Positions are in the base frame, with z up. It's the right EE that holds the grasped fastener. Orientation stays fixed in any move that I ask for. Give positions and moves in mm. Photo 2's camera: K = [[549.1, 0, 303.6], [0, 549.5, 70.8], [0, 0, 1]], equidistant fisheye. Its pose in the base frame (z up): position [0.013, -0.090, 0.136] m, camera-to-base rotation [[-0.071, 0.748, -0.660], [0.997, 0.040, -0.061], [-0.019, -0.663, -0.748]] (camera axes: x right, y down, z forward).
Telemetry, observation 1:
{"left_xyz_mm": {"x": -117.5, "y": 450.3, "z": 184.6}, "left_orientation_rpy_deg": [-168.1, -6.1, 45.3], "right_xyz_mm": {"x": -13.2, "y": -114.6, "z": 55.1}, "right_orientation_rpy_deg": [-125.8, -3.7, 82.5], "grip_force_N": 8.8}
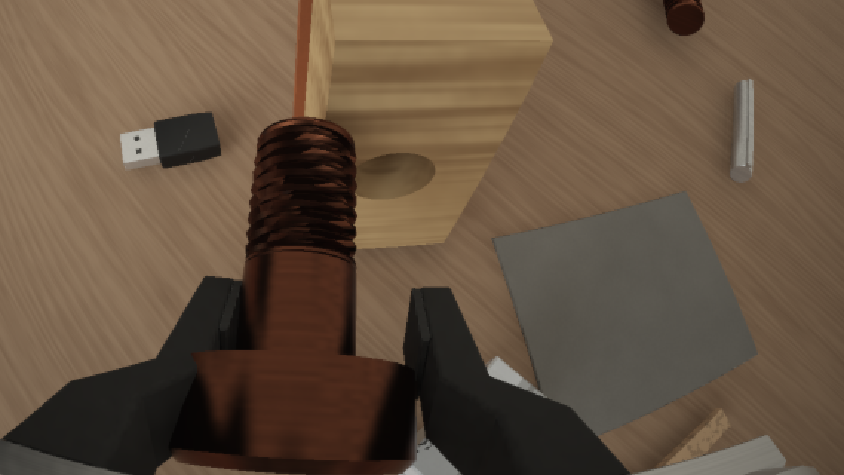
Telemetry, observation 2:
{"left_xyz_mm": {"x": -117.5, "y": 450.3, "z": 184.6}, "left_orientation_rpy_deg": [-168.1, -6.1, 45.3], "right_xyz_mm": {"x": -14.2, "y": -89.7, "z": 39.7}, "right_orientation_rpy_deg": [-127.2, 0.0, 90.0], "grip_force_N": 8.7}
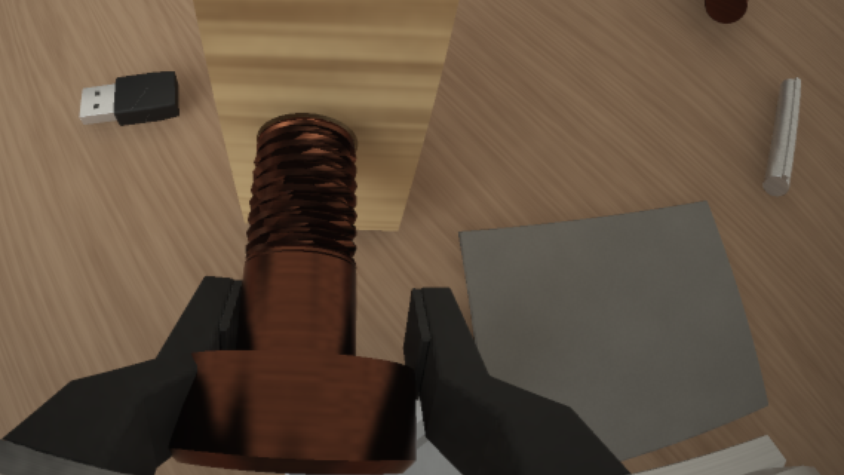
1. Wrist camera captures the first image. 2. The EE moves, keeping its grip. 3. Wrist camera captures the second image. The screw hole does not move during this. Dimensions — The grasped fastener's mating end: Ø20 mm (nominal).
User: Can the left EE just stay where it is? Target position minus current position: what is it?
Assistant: {"x": 0.0, "y": 0.0, "z": 0.0}
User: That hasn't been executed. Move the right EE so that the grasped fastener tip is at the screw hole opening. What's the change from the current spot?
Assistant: {"x": -1.9, "y": 0.0, "z": -2.7}
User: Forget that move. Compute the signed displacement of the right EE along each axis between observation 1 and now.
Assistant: {"x": -1.0, "y": 24.9, "z": -15.4}
